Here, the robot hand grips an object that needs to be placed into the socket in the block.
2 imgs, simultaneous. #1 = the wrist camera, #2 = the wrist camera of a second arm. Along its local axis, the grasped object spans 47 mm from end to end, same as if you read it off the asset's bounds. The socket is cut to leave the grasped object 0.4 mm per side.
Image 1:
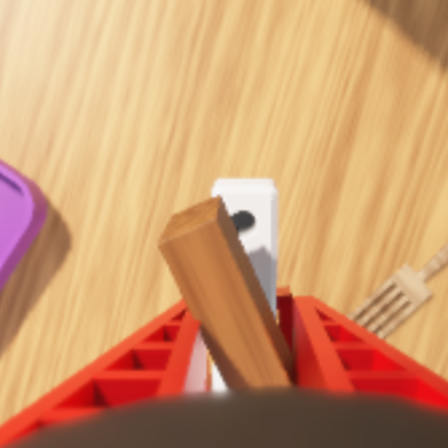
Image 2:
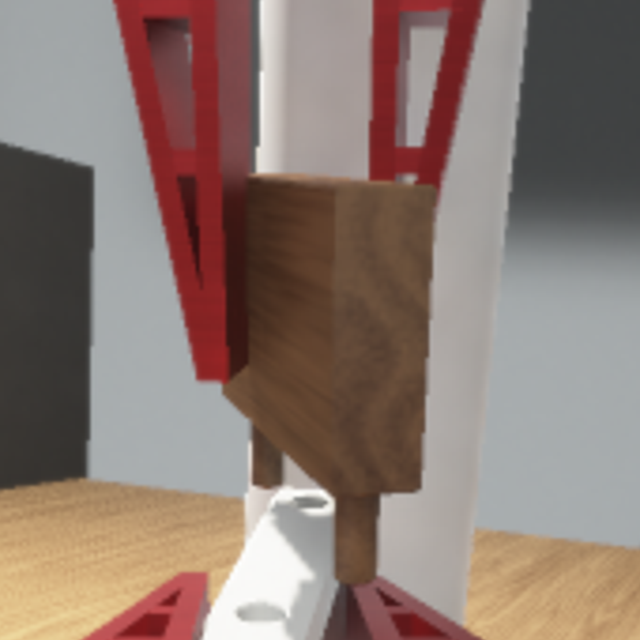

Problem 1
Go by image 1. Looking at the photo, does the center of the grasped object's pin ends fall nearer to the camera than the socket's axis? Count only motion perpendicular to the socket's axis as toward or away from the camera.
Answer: Yes

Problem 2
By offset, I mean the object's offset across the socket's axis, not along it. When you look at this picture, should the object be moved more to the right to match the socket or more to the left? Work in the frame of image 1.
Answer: left

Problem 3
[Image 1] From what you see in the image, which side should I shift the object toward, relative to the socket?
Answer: The left

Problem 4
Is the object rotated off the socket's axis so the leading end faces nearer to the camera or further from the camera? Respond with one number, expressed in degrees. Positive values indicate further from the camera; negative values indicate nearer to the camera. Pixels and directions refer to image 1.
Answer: +1

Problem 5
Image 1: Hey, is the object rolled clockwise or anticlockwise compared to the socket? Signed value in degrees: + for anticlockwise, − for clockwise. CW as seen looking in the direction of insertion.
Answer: +24

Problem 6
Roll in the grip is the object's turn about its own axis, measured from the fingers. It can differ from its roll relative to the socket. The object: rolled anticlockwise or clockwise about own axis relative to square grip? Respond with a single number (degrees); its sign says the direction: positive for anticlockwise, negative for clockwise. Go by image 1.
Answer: +24
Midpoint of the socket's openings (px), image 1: (242, 319)
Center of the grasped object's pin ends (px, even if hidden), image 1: (251, 313)
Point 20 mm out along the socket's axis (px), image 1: (241, 345)
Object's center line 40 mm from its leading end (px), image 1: (254, 367)
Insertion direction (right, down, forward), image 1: [0.02, -0.33, 0.95]
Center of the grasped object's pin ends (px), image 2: (305, 526)
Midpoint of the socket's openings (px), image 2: (289, 550)
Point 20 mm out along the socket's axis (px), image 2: (287, 414)
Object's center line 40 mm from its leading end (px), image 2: (308, 237)
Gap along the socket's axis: 2.9 mm
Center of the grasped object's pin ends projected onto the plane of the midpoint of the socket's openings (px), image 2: (306, 545)
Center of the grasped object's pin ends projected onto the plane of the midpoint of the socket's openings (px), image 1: (251, 310)
